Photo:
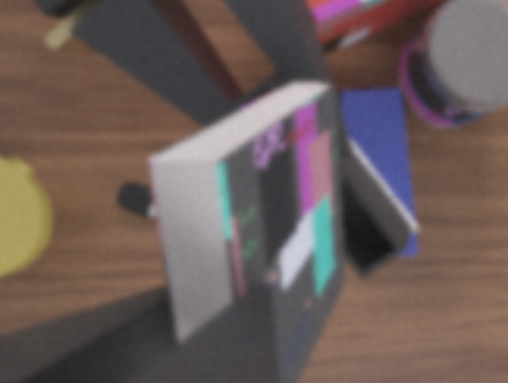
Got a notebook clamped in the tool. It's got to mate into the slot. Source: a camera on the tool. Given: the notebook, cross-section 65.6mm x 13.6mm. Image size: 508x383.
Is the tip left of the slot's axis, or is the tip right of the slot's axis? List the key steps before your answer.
Tip at (319, 188), slot at (317, 183)
Gap along the axis ≈ 8.9 mm
Pushed straight in, it lands at (325, 181)
Its miss has a component of 8.1 px right
Scale that way ≈ 2.97 px/mm
Offset = 8.1 / 2.97 = 2.7 mm
Final answer: right

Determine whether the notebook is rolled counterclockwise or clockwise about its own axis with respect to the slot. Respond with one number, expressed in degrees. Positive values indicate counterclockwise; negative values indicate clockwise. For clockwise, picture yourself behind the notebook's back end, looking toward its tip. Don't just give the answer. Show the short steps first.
Across its tip, its midline runs from (301, 187) to (338, 188)
Matched to the slot, that would run from (305, 198) to (334, 177)
So it's rolled about 37° clockwise
Final answer: -37

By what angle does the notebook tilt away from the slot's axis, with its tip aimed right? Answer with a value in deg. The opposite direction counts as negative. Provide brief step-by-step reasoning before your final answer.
Tip at (319, 188)
50 mm back along its center line: (280, 236)
If it were straight, that would be at (279, 235)
The difference has a component of 1.1 px right
At about 3.79 px/mm, that's 1.1 / 3.79 = 0.3 mm
Its back end leans asin(0.3 / 50) = 0° that way
Final answer: 0

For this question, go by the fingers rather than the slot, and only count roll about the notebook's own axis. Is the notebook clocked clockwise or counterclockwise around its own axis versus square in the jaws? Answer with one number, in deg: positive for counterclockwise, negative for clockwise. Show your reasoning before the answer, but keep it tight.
Across its tip, its midline runs from (301, 187) to (338, 188)
Square in the fingers, that would run from (301, 187) to (338, 188)
So it's rolled about 0°
Final answer: 0
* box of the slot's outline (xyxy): [232, 85, 396, 272]
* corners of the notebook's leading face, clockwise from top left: (293, 84), (332, 85), (343, 281), (308, 280)
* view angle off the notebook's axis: 19 degrees
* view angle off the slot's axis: 19 degrees
